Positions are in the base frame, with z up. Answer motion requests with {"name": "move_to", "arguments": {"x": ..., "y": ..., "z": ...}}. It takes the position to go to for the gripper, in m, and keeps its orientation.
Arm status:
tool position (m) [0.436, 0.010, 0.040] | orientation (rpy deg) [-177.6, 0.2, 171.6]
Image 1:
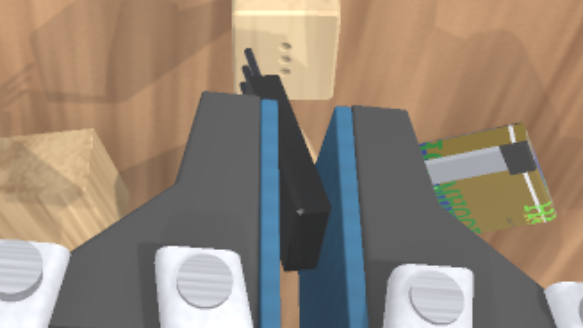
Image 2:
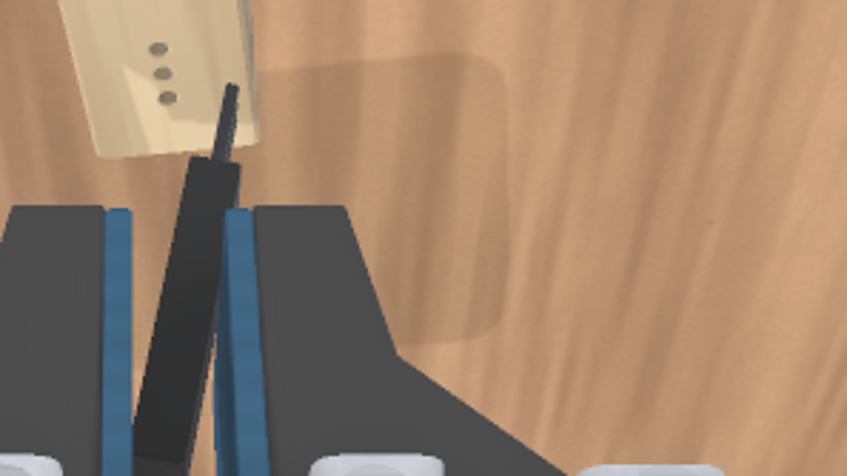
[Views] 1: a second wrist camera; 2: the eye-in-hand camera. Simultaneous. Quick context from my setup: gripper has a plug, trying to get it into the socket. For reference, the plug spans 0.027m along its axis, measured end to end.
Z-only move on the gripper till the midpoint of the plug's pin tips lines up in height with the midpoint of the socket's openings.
{"name": "move_to", "arguments": {"x": 0.436, "y": 0.010, "z": 0.038}}
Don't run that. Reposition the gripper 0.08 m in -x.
{"name": "move_to", "arguments": {"x": 0.356, "y": 0.010, "z": 0.040}}
